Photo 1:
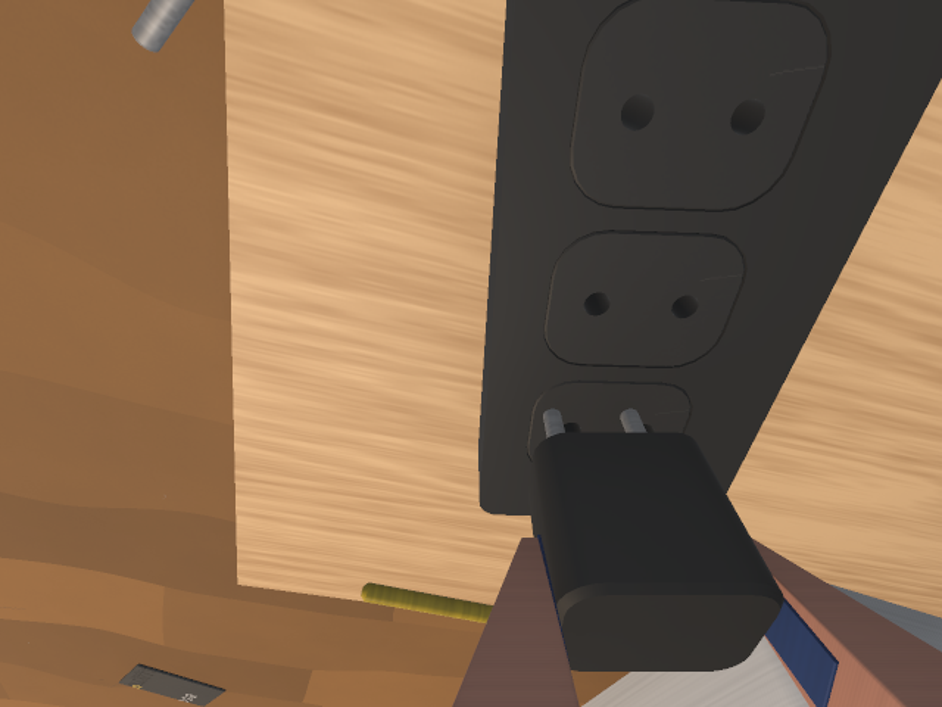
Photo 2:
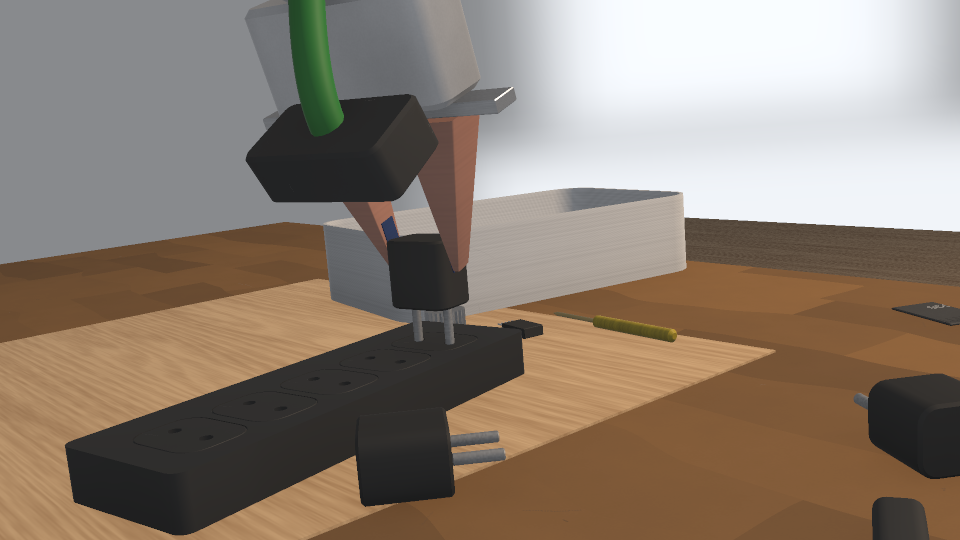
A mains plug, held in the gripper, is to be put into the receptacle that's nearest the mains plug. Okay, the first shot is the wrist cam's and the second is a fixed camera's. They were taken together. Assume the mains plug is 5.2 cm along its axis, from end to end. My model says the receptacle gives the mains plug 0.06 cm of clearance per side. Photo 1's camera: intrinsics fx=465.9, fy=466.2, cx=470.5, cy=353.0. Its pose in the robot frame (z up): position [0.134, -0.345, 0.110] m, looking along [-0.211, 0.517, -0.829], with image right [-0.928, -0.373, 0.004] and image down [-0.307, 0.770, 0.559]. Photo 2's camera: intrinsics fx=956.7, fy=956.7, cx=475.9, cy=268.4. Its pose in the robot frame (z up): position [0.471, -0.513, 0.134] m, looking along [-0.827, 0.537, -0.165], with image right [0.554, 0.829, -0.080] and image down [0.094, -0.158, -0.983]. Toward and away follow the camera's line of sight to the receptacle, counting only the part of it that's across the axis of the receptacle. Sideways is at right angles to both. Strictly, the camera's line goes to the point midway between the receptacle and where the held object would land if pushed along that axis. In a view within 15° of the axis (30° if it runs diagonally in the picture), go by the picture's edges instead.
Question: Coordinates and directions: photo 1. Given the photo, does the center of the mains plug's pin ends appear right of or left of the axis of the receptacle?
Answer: left
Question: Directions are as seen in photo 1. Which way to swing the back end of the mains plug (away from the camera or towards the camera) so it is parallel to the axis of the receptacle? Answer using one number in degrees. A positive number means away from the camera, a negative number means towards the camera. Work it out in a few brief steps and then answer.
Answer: If it were straight, the mains plug would be seen about 43° from end-on
It's seen about 43° from end-on
Its back end leans 43 - 43 = 0°
Final answer: 0
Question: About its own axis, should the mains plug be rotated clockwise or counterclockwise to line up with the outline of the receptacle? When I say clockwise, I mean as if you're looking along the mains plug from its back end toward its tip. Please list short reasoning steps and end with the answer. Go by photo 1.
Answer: Across its tip, its midline runs from [543, 414] to [636, 414]
Matched to the receptacle, that would run from [543, 413] to [636, 415]
So it's rolled about 2° counterclockwise
Final answer: clockwise
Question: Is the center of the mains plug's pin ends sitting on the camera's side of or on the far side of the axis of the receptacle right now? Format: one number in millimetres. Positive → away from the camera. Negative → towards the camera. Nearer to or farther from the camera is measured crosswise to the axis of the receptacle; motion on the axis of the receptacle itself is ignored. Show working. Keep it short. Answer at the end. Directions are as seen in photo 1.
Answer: Photo 1: tip at [590, 414], receptacle at [606, 431]
Photo 2: tip at [434, 342], receptacle at [434, 341]
Let g be the gap along the axis, d the offset away from photo 1's camera, and s the offset to the right in photo 1
s ≈ -2.6 mm
In photo 1 it looks -5.1 mm out along the axis: 0.72 g + 0.7 d + 0.01 s = -5.1
In photo 2 it looks -0.8 mm out along the axis: 0.97 g + 0.23 d + 0.06 s = -0.8
Solving: g = 1.4 mm, d = -8.7 mm
Final answer: -8.7
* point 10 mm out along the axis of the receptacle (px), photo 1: [617, 460]
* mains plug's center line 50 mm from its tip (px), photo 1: [657, 624]
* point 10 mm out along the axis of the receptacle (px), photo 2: [432, 321]
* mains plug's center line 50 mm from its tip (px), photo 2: [425, 241]
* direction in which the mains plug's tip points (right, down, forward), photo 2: [0.08, 0.98, 0.17]
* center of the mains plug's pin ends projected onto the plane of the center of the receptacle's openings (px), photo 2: [434, 345]
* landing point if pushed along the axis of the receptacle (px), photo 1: [588, 410]
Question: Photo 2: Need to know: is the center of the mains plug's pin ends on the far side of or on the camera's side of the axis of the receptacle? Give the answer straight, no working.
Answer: camera's side
